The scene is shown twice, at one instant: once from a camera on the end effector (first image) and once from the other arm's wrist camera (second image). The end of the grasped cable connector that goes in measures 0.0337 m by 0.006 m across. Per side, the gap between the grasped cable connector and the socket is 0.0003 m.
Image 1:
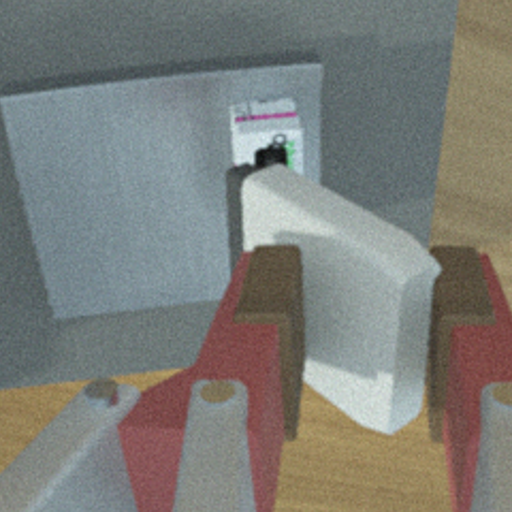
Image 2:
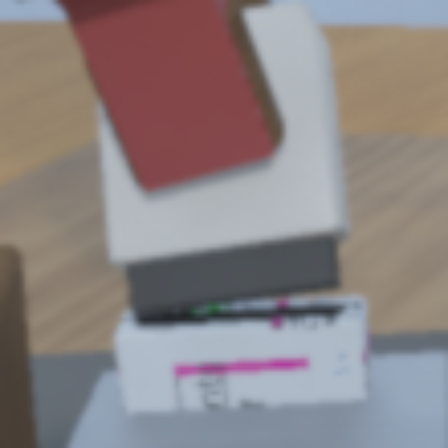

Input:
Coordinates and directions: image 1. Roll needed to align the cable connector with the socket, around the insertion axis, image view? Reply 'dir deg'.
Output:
ccw 3
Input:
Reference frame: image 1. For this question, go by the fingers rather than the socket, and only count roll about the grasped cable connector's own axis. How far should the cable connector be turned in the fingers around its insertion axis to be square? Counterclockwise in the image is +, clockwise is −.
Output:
4°
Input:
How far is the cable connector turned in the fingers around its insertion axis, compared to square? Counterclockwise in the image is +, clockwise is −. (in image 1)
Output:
-4°
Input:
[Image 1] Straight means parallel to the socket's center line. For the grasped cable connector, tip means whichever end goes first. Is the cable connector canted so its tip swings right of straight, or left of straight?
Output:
Left
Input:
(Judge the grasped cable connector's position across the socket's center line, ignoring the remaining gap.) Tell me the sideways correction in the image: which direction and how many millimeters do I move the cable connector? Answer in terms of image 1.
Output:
Right, 7.4 mm
